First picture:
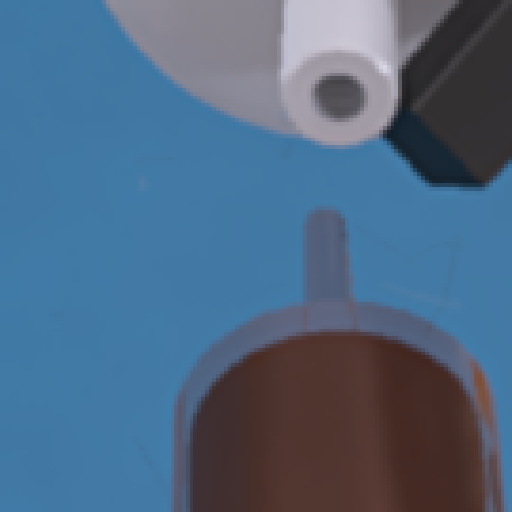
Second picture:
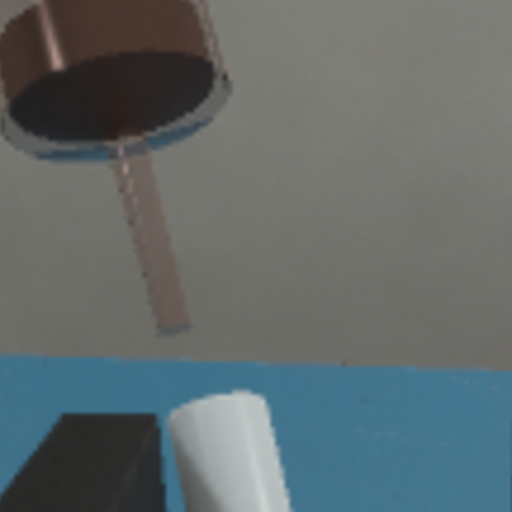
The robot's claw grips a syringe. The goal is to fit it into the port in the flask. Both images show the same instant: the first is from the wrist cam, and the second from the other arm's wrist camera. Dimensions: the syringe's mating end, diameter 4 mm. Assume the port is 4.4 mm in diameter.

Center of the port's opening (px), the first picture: (338, 98)
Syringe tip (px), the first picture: (324, 224)
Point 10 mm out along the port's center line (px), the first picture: (336, 176)
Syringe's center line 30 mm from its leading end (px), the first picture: (337, 495)
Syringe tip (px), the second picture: (175, 329)
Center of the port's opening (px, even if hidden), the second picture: (215, 407)
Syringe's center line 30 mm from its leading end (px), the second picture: (102, 52)
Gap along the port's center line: 9.6 mm
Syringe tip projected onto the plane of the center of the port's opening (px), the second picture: (195, 423)
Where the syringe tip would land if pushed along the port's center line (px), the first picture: (327, 149)
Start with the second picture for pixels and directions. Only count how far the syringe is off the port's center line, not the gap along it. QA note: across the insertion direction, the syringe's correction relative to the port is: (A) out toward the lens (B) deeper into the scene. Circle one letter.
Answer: A
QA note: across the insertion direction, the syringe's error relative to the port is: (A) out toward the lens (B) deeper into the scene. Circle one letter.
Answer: B
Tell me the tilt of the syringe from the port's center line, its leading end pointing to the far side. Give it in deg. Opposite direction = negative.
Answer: 2
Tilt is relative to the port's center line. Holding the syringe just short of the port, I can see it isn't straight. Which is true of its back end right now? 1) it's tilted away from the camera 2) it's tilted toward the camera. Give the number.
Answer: 2
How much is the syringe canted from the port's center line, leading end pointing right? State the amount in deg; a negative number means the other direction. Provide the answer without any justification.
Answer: 2
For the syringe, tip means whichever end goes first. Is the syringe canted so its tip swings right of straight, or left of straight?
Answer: Right
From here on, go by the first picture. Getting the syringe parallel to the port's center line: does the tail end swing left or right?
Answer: Left
